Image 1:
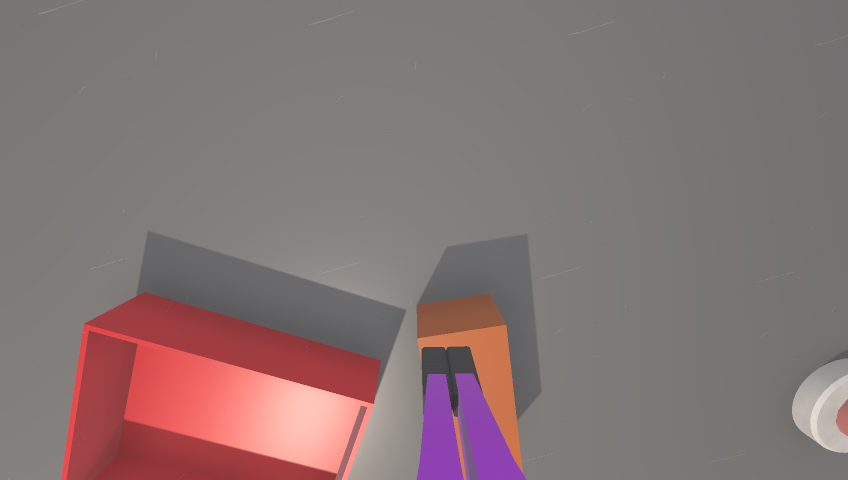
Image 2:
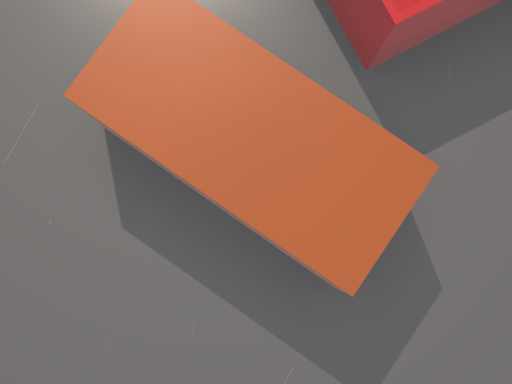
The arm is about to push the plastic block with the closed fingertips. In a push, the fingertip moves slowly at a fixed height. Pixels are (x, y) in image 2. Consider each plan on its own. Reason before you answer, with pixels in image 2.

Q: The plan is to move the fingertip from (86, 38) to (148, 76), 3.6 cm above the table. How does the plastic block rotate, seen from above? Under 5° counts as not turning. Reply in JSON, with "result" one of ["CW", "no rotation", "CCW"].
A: Center of mass: (250, 144)
Looking along the push, its line passes 0.1 cm left of the center of mass.
That leaves almost no lever to turn it.
Answer: {"result": "no rotation"}

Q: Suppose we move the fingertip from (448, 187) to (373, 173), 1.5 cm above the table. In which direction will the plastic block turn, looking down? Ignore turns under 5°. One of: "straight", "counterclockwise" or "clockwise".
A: Center of mass: (250, 144)
The line of the push goes through the center of mass.
That leaves almost no lever to turn it.
Answer: straight
